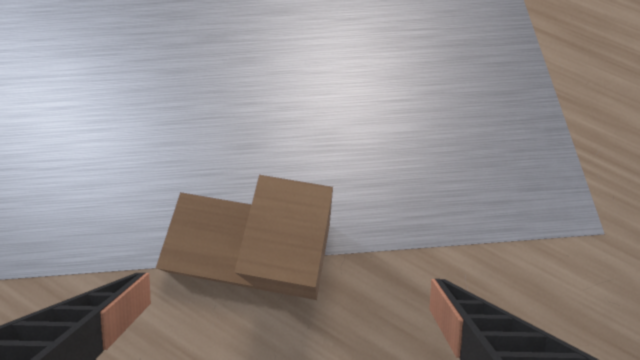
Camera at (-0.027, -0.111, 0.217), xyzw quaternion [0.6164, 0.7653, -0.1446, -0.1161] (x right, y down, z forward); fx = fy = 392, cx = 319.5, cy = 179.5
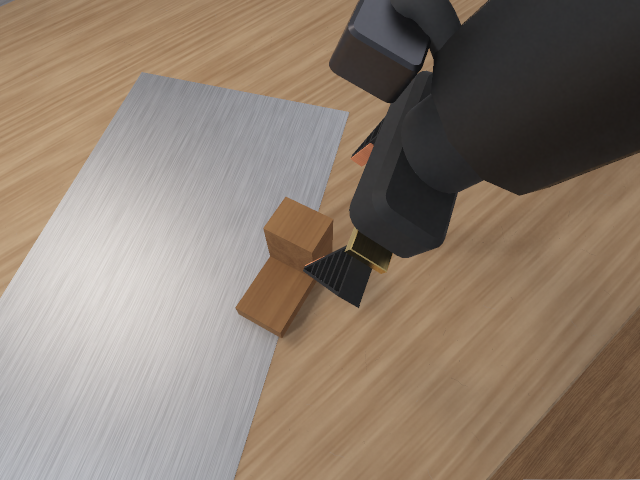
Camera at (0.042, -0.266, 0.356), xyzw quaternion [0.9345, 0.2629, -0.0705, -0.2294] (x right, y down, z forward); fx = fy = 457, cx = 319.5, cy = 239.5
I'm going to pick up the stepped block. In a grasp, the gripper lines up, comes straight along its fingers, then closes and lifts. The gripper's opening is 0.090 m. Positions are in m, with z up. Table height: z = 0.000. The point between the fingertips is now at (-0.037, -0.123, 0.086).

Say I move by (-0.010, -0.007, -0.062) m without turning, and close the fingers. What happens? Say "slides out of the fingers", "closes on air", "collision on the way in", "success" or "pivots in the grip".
success

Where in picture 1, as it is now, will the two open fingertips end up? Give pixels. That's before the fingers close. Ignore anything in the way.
(197, 277) and (384, 281)

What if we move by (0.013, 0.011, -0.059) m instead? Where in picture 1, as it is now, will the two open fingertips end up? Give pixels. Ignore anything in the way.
(216, 337) and (417, 342)

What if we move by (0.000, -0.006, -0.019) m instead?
(155, 290) and (399, 295)

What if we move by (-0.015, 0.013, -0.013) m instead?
(213, 259) and (461, 264)

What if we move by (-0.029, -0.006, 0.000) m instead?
(164, 199) and (421, 204)
